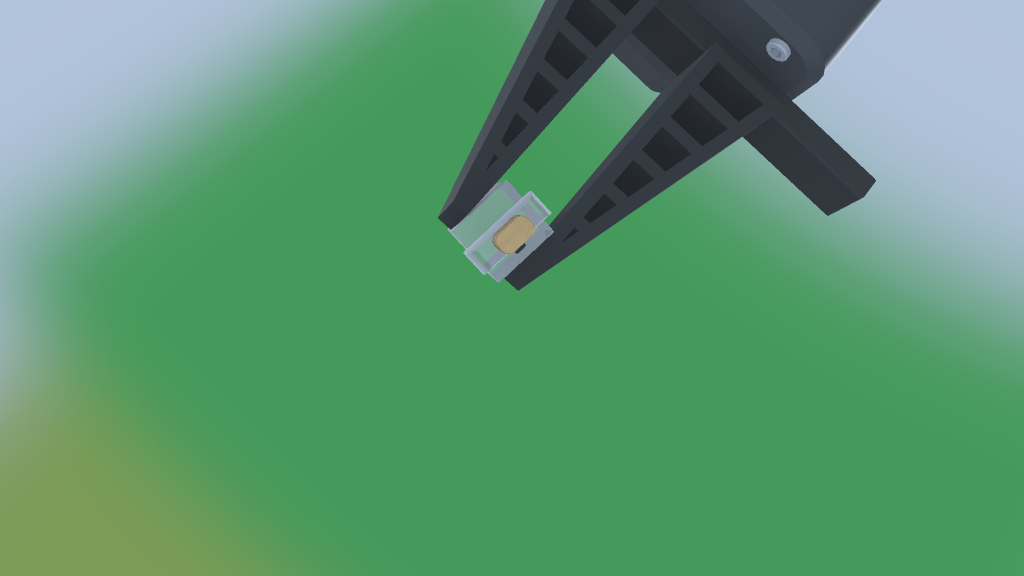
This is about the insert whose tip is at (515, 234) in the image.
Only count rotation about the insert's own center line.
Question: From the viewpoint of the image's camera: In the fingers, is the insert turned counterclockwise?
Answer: no

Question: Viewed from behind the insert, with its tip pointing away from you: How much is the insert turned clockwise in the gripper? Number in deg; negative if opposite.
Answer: -5

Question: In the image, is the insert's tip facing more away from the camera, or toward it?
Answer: toward

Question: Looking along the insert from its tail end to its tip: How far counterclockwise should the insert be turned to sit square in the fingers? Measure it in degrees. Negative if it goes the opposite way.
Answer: -5
